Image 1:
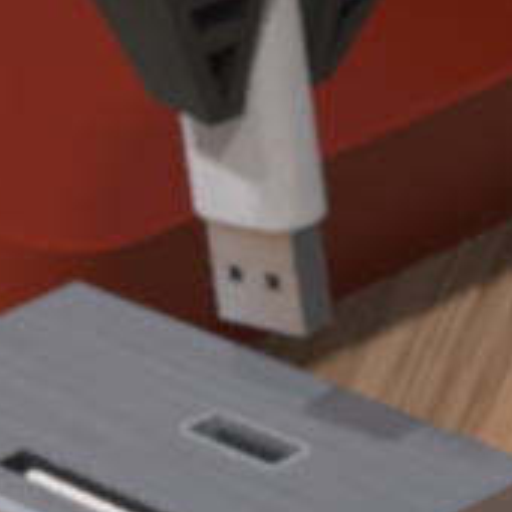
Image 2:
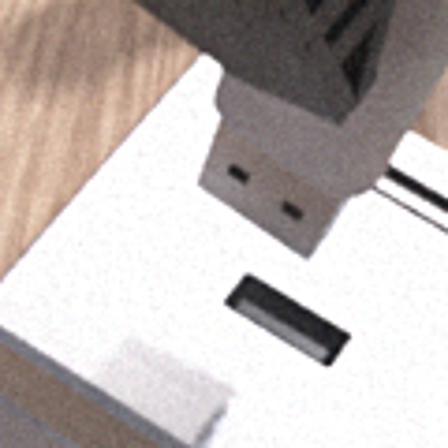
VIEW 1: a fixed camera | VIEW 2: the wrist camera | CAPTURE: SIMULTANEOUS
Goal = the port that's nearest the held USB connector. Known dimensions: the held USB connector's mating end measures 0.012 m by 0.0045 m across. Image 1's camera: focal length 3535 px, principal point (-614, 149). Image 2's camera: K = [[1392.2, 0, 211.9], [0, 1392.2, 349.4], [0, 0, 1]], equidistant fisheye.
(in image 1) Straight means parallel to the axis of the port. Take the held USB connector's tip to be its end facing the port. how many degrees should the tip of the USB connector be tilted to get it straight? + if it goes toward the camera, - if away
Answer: -5°
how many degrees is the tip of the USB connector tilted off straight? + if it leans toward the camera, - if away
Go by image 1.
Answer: +5°
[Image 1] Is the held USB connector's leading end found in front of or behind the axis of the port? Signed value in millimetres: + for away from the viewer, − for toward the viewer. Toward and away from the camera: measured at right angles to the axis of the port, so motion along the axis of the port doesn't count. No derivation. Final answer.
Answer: -2.7
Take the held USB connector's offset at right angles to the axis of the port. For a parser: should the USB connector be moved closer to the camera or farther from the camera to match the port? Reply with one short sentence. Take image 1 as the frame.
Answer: It should be moved farther from the camera.
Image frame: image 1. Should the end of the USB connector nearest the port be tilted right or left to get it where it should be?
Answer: left
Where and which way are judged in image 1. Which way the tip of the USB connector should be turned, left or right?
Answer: It should be turned to the left.
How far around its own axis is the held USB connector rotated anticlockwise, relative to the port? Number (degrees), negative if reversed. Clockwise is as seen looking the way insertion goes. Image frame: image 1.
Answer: 0
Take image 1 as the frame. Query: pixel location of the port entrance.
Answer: (244, 439)
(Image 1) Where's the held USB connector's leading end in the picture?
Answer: (276, 320)
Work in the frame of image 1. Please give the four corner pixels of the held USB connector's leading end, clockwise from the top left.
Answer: (219, 318), (249, 303), (334, 323), (304, 338)
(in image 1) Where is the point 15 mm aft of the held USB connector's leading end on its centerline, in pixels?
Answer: (257, 188)
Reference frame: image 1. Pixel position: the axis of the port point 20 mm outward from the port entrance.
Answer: (239, 272)
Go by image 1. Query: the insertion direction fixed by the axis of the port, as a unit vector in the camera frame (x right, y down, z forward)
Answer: [0.12, 0.92, 0.38]
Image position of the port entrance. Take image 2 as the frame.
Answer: (287, 319)
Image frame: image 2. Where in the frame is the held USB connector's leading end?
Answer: (263, 208)
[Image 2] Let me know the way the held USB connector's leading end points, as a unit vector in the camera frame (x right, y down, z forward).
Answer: [-0.20, 0.41, 0.89]
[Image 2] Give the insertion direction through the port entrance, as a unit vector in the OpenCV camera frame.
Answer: [-0.08, 0.47, 0.88]
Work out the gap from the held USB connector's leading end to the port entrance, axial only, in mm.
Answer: 15.5
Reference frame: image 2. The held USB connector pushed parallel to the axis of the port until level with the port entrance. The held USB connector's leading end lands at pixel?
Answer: (244, 299)
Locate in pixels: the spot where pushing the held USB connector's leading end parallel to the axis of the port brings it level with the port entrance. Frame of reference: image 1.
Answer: (279, 450)
